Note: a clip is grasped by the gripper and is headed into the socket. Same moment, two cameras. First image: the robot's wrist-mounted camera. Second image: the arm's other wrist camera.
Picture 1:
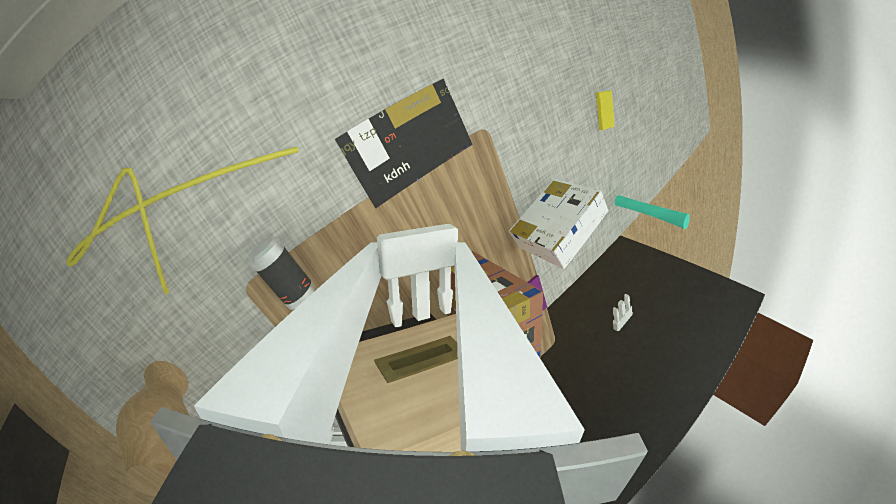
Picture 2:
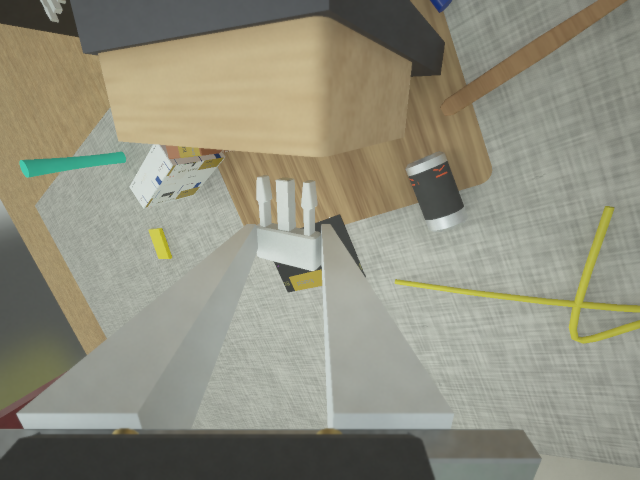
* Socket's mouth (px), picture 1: [421, 356]
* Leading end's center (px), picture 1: [421, 316]
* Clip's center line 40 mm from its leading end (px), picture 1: [418, 245]
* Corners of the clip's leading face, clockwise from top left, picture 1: [390, 320], [445, 306], [451, 312], [395, 327]
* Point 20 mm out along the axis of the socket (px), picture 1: [419, 325]
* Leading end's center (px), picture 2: [285, 178]
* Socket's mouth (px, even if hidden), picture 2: [282, 141]
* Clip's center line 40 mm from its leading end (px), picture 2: [287, 249]
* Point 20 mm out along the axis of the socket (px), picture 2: [283, 184]
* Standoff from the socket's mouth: 19 mm
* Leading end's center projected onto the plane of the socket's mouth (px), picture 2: [283, 139]
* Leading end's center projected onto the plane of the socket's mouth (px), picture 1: [422, 346]

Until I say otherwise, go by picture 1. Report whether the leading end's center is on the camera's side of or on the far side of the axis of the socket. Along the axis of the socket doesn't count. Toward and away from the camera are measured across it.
Far side

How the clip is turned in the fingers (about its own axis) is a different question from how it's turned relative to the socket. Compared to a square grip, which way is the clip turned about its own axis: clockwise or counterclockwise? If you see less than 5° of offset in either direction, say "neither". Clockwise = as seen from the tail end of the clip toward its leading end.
Counterclockwise

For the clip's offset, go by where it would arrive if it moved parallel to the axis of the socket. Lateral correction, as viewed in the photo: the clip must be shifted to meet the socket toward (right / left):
Left

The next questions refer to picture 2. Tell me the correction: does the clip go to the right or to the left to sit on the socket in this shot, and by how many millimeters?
To the left, 1 millimeter

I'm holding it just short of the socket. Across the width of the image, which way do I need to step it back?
To the left.
